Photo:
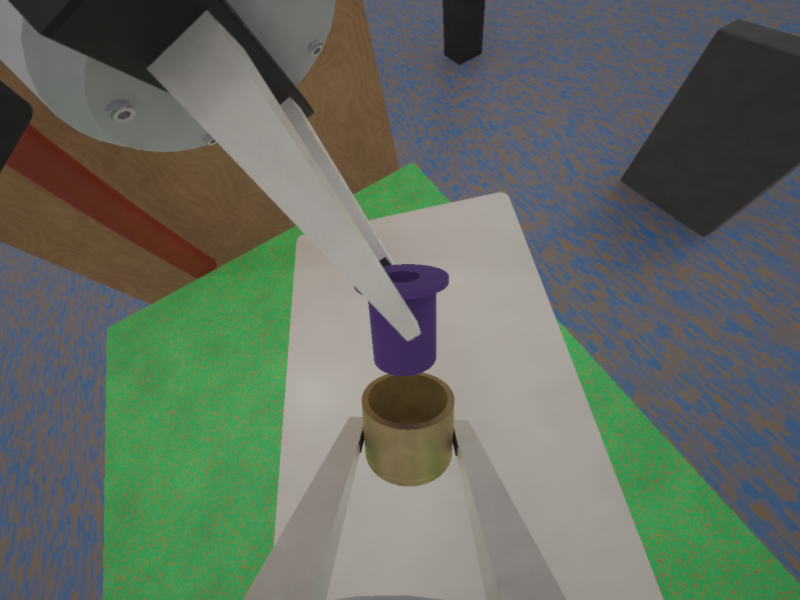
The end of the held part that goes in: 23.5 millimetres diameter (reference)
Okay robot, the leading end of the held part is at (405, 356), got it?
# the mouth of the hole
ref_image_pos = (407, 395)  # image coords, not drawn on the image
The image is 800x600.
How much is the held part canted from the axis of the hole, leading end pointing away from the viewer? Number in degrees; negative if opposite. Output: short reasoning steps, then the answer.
Leading end at (405, 356)
30 mm back along its center line: (401, 280)
If it were straight, that would be at (403, 278)
The difference has a component of 1.7 px toward the viewer
At about 0.66 px/mm, that's 1.7 / 0.66 = 2.6 mm
Its tail end leans asin(2.6 / 30) = 5° that way, so its leading end points away from the viewer
Answer: 5
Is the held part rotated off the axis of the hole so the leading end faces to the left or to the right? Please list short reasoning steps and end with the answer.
Leading end at (405, 356)
30 mm back along its center line: (401, 280)
If it were straight, that would be at (403, 278)
The difference has a component of 2.6 px to the left
At about 2.93 px/mm, that's 2.6 / 2.93 = 0.9 mm
Its tail end leans asin(0.9 / 30) = 2° that way, so its leading end points to the right
Answer: Right
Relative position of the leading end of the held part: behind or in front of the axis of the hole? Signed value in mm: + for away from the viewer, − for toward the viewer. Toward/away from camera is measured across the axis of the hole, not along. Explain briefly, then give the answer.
Leading end at (405, 356), hole at (407, 395)
Gap along the axis ≈ 12.4 mm
Pushed straight in, it lands at (405, 384)
Its miss has a component of 10.9 px away from the viewer
Scale that way ≈ 1.6 px/mm
Offset = 10.9 / 1.6 = 6.8 mm
Answer: 6.8
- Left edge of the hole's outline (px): (368, 396)
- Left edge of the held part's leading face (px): (374, 357)
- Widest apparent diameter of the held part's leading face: 62 px
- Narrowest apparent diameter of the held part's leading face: 35 px
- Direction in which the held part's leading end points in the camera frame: [0.05, 0.93, 0.38]
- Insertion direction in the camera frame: [0.02, 0.96, 0.30]
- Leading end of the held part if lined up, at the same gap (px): (407, 365)
